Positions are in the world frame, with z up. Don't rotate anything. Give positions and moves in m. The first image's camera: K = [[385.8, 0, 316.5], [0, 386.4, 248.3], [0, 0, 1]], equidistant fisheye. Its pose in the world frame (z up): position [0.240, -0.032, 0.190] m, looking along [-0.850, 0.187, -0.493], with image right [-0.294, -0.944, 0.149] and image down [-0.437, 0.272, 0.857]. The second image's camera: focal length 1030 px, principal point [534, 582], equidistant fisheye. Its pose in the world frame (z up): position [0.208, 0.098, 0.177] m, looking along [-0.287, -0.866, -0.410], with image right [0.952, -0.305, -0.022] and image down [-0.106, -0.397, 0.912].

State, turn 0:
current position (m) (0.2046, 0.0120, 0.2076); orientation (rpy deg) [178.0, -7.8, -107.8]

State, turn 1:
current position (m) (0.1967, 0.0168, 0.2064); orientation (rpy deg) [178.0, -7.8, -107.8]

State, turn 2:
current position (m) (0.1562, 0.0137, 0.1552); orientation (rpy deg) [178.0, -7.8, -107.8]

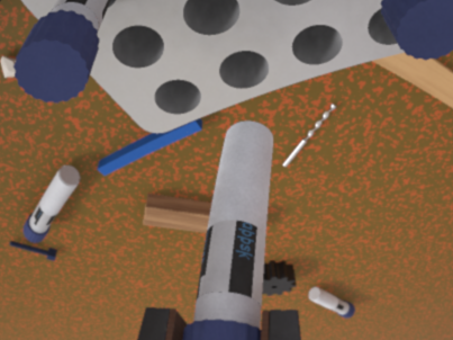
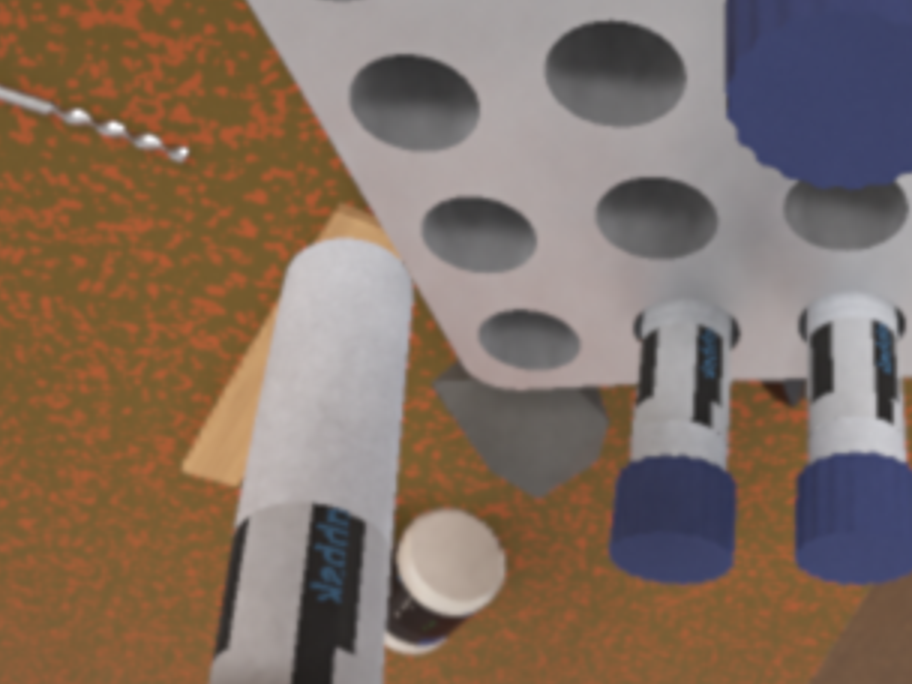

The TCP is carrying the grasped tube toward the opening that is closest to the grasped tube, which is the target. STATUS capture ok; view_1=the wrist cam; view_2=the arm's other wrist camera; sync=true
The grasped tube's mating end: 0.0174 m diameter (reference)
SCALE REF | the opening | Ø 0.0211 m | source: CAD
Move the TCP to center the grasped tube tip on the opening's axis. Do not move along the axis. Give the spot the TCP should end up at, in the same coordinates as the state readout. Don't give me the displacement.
(0.1575, 0.0128, 0.1553)
